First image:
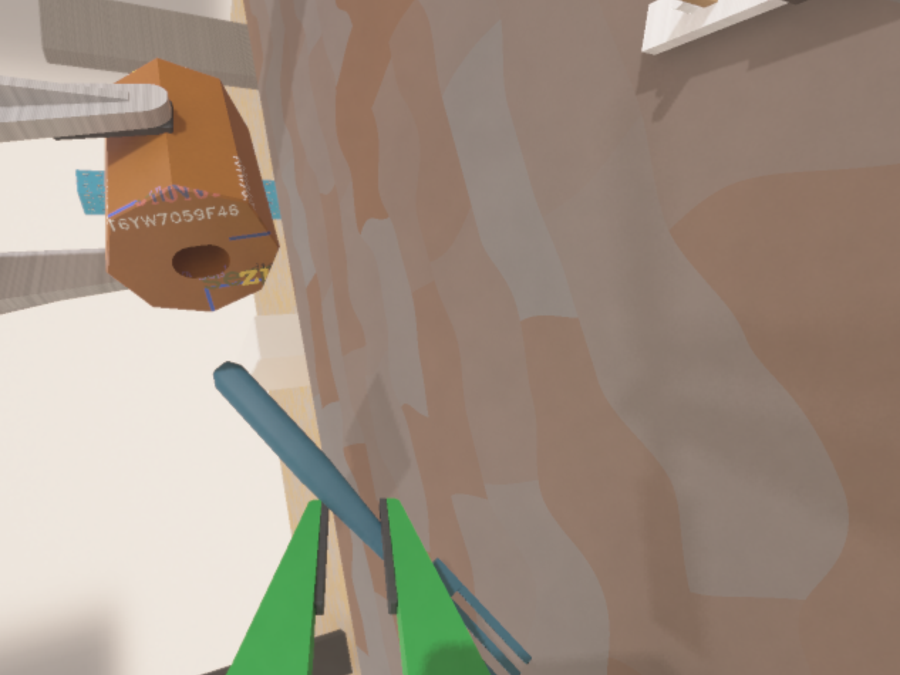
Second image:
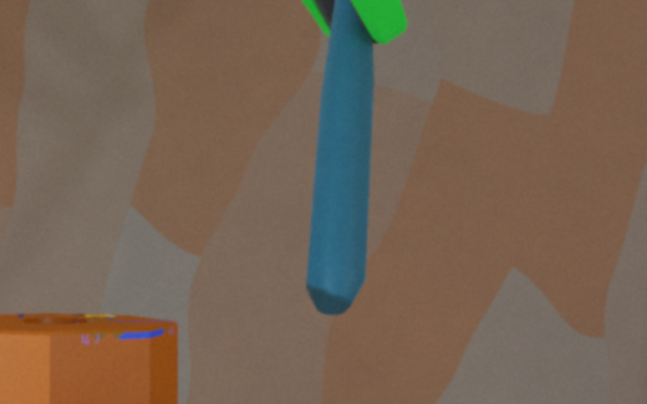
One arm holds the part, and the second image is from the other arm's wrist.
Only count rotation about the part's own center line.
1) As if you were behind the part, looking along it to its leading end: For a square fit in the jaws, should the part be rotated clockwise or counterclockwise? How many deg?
10 deg counterclockwise

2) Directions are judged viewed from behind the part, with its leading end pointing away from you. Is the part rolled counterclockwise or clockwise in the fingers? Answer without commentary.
clockwise

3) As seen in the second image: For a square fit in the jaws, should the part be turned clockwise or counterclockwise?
clockwise
